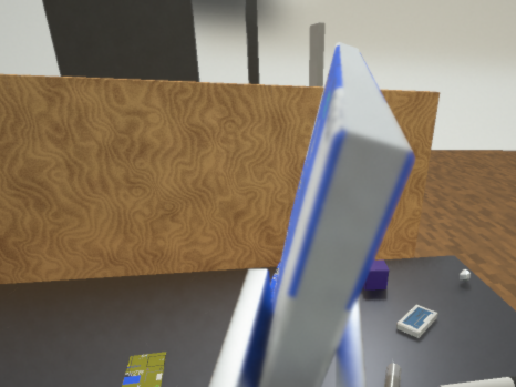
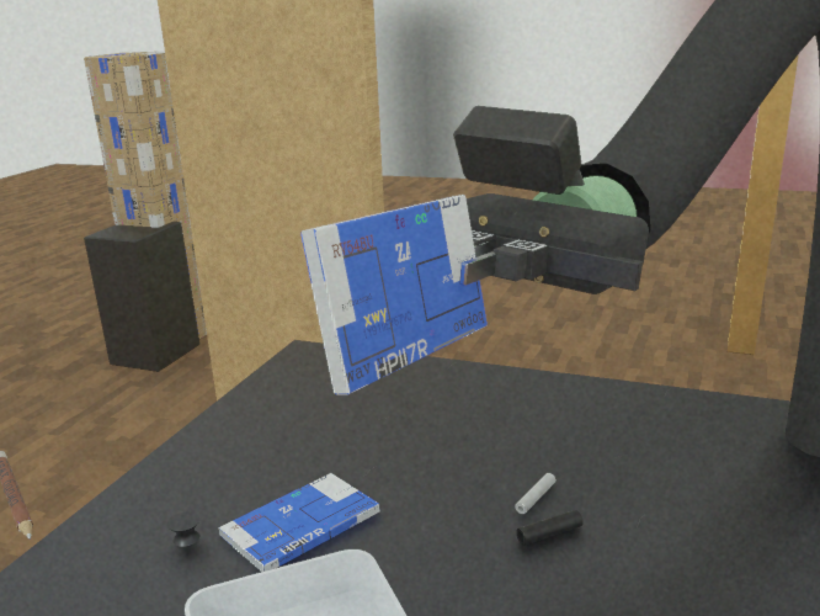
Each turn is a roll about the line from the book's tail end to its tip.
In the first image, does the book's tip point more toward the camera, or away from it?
Away

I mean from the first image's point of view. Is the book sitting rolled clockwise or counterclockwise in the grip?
Clockwise
